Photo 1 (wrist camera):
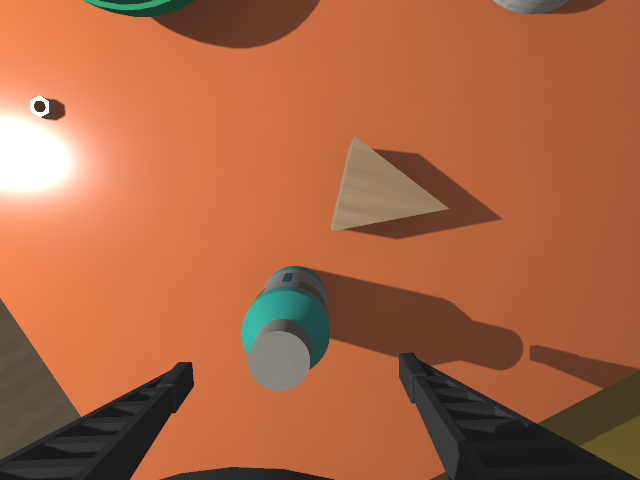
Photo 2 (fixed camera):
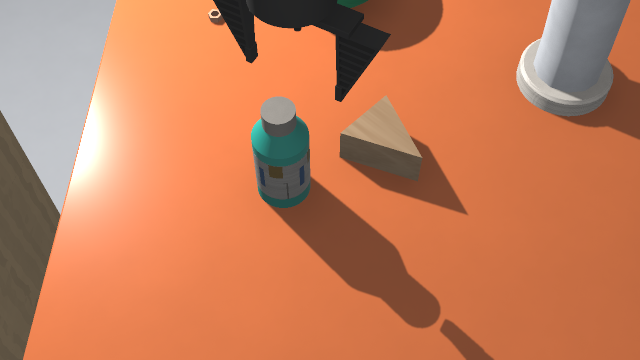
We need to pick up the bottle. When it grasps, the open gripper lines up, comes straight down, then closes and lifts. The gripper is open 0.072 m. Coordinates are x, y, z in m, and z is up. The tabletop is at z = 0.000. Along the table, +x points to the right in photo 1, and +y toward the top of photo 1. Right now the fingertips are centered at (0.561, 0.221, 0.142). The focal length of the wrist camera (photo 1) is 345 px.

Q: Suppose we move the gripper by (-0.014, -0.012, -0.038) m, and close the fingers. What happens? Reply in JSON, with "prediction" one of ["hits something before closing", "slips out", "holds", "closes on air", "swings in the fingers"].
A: {"prediction": "holds"}
